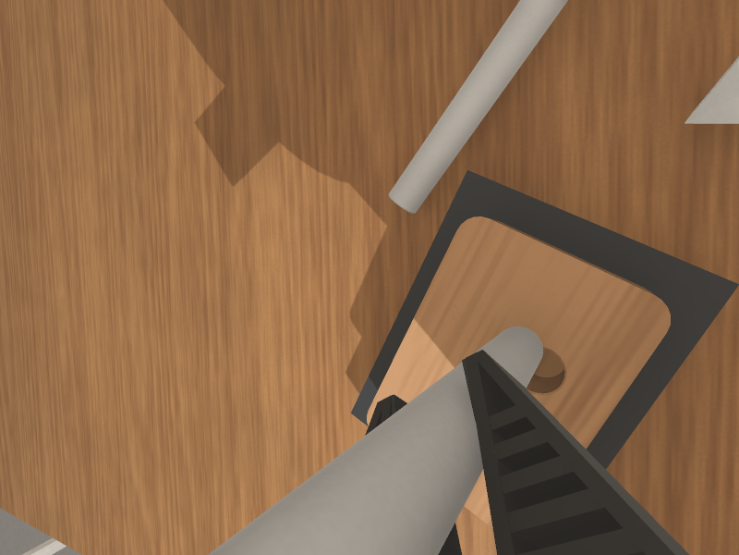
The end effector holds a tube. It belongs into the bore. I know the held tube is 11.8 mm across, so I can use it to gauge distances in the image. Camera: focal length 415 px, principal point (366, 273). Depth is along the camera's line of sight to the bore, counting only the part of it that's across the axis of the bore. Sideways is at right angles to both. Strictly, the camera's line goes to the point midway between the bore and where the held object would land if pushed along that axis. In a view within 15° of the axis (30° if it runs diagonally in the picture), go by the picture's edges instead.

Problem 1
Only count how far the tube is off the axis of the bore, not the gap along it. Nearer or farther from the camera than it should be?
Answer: nearer
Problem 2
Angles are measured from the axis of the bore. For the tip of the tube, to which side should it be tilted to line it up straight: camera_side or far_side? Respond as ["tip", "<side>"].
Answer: ["tip", "camera_side"]
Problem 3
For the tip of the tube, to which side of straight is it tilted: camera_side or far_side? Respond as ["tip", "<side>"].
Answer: ["tip", "far_side"]
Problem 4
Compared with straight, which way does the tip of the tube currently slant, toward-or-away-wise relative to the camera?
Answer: Away from the camera
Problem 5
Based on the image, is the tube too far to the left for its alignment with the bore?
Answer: Yes
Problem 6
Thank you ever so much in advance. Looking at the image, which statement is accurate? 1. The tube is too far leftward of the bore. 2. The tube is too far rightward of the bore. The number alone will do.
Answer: 1
